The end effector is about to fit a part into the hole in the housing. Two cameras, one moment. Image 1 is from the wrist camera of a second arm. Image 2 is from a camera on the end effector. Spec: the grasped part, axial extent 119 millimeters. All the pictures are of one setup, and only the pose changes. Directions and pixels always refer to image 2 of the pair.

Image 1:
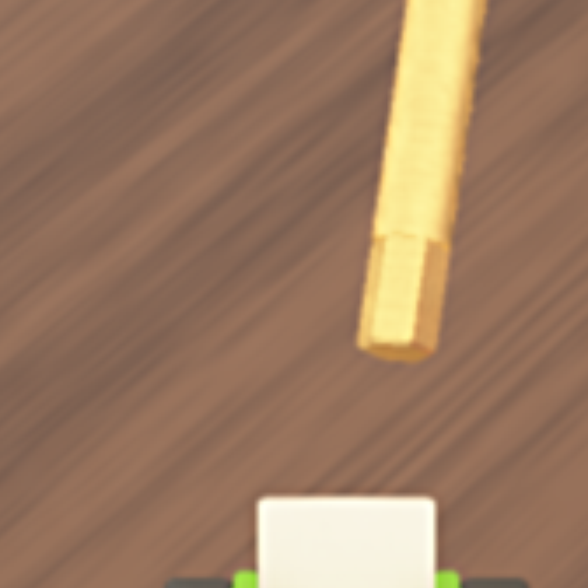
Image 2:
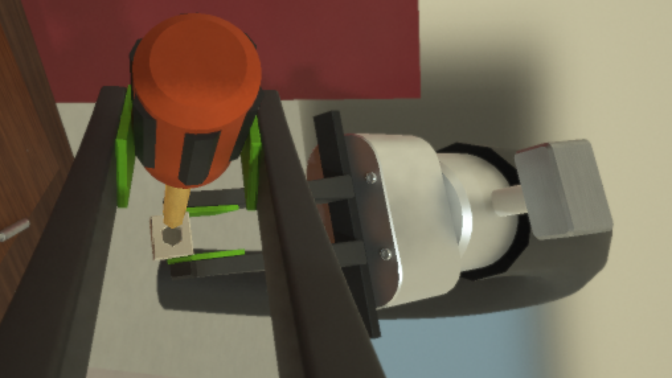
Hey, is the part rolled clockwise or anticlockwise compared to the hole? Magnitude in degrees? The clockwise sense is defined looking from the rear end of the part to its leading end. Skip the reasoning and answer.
9° clockwise
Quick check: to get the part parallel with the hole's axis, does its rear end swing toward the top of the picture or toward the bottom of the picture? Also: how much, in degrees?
8° down

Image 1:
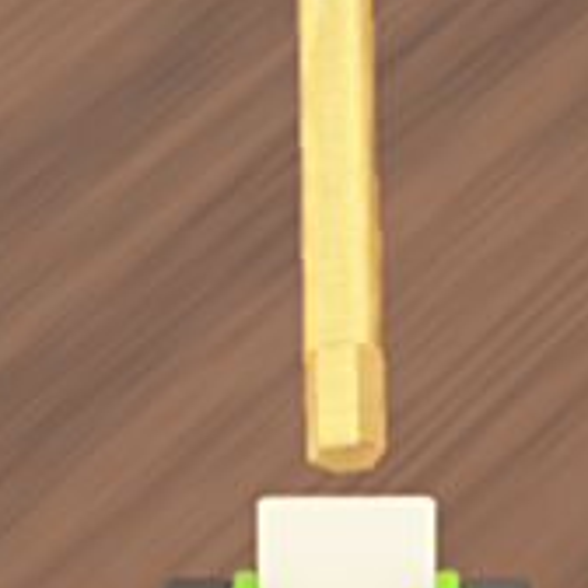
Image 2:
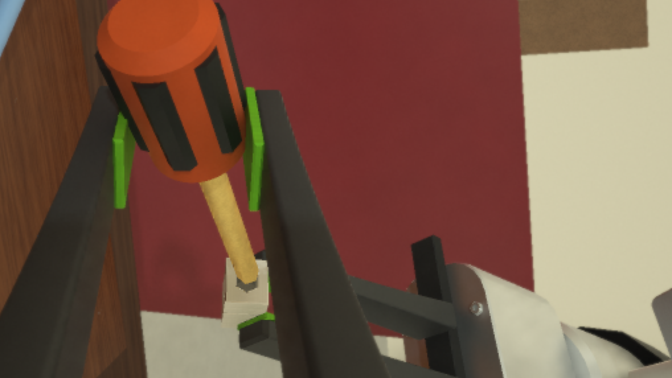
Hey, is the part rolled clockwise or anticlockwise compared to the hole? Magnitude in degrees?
13° clockwise
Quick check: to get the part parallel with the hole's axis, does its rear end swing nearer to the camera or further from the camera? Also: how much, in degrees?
4° further
